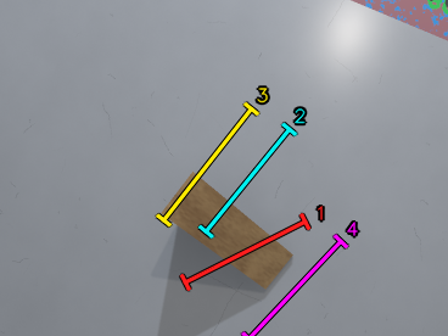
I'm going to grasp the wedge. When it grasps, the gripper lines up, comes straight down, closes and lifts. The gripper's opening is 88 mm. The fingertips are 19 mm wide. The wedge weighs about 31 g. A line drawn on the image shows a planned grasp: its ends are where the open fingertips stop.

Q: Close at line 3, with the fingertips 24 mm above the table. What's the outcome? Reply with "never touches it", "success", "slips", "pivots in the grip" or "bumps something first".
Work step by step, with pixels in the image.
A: Open fingertips: [163, 220] and [251, 108]
Way in: clear.
The fingers overlap it by 16 mm from their tips.
Width at the pads: 32 mm
Once gripped, the pads press on it about 10° from head-on.
Weight: about 31 g
Center of mass: [220, 225], 25 mm horizontally from the middle of where it's gripped
The pads can hold that.
Answer: success
